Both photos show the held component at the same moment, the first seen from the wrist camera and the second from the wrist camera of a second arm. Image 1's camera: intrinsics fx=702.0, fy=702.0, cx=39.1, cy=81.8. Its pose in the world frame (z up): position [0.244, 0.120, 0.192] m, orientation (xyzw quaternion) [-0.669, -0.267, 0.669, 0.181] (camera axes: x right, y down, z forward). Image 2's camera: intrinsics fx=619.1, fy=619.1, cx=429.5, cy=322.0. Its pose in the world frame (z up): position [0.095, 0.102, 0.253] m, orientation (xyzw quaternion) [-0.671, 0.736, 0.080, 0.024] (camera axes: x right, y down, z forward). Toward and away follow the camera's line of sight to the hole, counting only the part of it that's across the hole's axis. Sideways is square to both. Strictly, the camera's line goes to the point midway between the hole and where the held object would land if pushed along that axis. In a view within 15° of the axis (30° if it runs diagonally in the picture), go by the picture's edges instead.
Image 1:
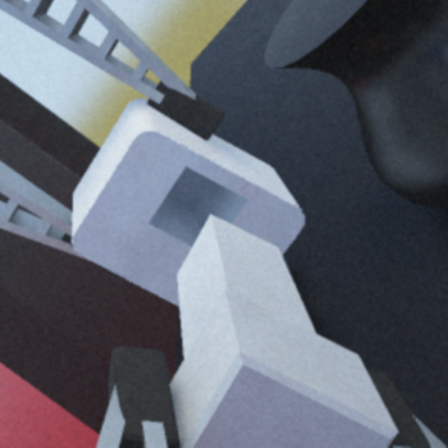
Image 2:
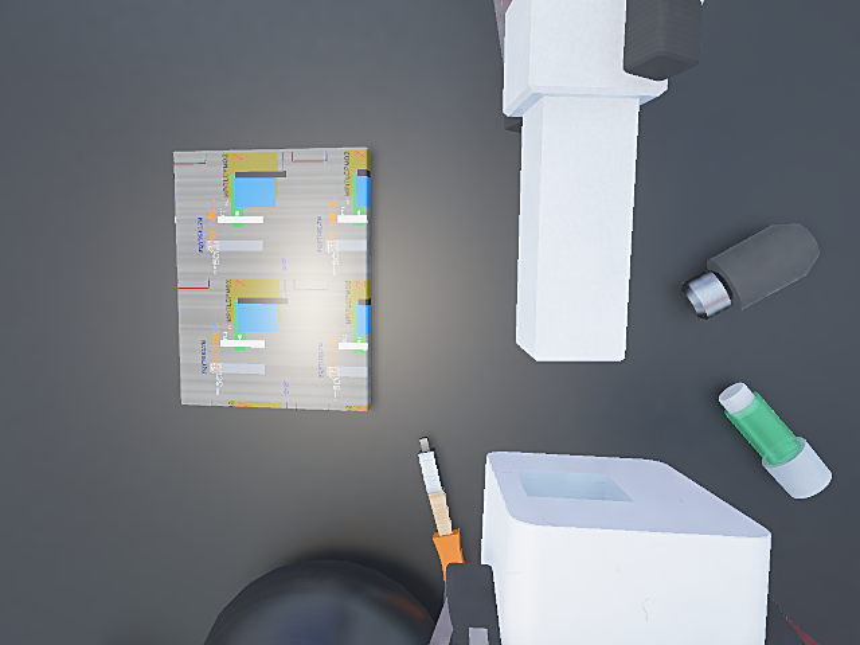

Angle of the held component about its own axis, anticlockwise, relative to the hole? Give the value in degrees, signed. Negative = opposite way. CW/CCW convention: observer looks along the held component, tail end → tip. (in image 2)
4

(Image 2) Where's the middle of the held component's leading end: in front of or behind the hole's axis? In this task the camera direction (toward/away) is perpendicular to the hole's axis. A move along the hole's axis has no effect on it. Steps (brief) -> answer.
Image 2: tip at (566, 352), hole at (569, 484)
Image 1: tip at (226, 260), hole at (197, 211)
Let g be the gap along the axis, d the offset away from image 2's camera, and s the offset to the right in image 2
s ≈ -2.0 mm
In image 2 it looks 26.3 mm out along the axis: 0.97 g + 0.25 d = 26.3
In image 1 it looks 13.0 mm out along the axis: 0.46 g + 0.78 d + 0.42 s = 13.0
Solving: g = 26.6 mm, d = 2.1 mm
Answer: behind

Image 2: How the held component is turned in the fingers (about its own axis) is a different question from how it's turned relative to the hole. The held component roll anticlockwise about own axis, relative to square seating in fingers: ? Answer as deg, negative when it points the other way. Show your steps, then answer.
Across its tip, its midline runs from (527, 352) to (605, 352)
Square in the fingers, that would run from (532, 355) to (598, 349)
So it's rolled about 21° clockwise
Answer: -21

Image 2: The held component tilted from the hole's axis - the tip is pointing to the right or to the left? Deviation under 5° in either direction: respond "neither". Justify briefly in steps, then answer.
Tip at (566, 352)
50 mm back along its center line: (577, 100)
If it were straight, that would be at (580, 109)
The difference has a component of 2.9 px to the left
At about 5.13 px/mm, that's 2.9 / 5.13 = 0.6 mm
Its tail end leans asin(0.6 / 50) = 1° that way, so its tip points to the right
Answer: neither

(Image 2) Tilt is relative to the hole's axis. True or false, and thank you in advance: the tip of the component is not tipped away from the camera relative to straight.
False

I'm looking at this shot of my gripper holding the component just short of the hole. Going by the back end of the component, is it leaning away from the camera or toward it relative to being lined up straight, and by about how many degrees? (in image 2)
Toward the camera, 8°
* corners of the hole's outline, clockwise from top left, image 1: (186, 166), (248, 199), (209, 255), (148, 223)
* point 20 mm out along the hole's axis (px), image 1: (210, 247)
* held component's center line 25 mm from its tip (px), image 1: (239, 310)
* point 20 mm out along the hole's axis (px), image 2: (575, 386)
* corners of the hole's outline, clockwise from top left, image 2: (513, 469), (605, 474), (635, 502), (527, 496)
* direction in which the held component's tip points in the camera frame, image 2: [-0.01, 0.99, 0.15]
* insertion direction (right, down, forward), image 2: [-0.05, 1.00, 0.01]
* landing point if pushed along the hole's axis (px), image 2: (559, 480)
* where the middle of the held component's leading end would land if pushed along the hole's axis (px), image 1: (207, 211)

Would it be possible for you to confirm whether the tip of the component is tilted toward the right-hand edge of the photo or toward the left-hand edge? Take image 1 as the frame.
It is tilted toward the right-hand edge.

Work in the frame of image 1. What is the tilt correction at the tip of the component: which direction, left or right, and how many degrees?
Left, 3°
